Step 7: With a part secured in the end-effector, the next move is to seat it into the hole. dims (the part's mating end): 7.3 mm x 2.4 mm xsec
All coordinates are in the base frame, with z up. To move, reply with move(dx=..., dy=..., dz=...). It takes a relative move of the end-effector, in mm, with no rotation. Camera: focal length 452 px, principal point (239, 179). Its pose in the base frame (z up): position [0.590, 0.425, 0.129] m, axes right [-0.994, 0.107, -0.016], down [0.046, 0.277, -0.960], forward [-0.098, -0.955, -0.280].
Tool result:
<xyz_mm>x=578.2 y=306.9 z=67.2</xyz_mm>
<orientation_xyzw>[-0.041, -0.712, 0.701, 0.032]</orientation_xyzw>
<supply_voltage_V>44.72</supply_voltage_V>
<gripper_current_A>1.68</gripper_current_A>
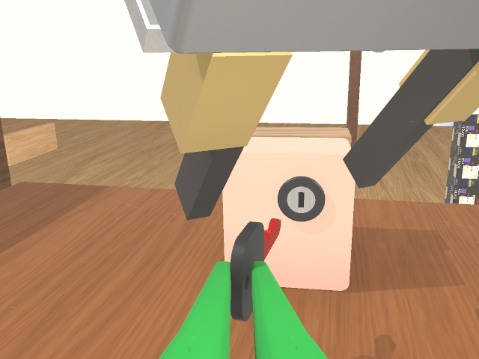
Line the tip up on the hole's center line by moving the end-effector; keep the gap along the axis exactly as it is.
move(dx=-7.6, dy=2.1, dz=-5.0)

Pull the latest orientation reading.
[-0.041, -0.712, 0.701, 0.032]
